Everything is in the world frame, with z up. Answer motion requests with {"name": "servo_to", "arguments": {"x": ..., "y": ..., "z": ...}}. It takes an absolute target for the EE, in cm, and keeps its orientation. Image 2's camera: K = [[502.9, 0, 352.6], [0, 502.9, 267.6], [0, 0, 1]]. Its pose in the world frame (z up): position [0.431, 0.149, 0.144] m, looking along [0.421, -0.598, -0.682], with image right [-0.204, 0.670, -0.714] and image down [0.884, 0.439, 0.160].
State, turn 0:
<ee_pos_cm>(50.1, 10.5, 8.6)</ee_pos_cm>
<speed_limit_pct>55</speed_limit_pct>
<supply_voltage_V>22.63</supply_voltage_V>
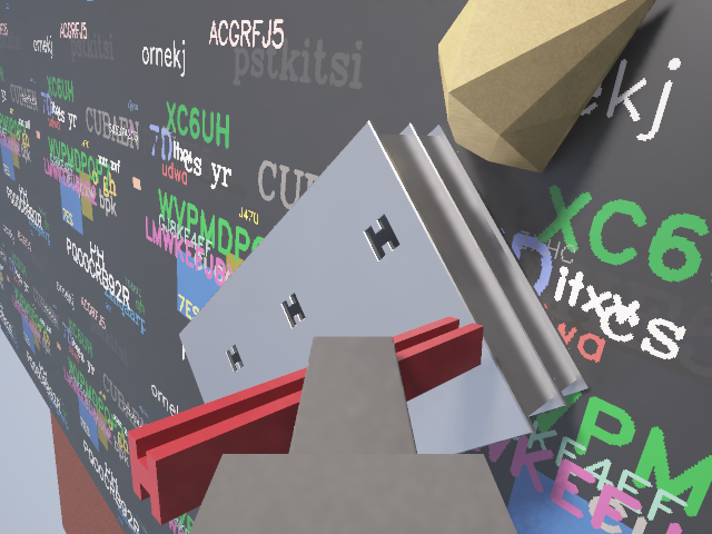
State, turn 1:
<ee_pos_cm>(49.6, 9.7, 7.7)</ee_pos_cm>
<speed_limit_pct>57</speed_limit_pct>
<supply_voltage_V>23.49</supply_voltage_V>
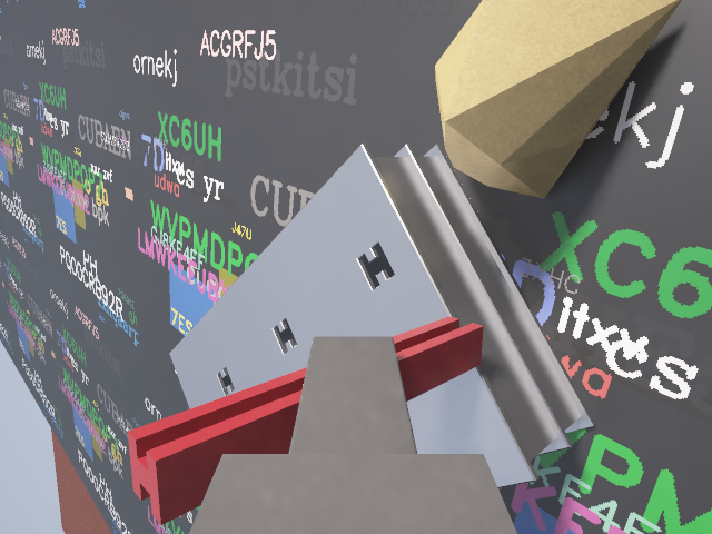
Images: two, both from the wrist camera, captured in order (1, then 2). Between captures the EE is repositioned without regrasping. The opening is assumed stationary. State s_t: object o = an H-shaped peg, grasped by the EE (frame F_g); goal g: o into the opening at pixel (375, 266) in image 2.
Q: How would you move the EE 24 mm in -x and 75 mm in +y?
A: {"name": "servo_to", "arguments": {"x": 47.2, "y": 17.2, "z": 7.7}}
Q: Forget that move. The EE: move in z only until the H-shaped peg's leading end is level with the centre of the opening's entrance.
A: {"name": "servo_to", "arguments": {"x": 49.6, "y": 9.7, "z": 7.6}}
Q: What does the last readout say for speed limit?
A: 57%
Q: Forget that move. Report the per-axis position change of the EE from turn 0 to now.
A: (-0.5, -0.8, -0.9)
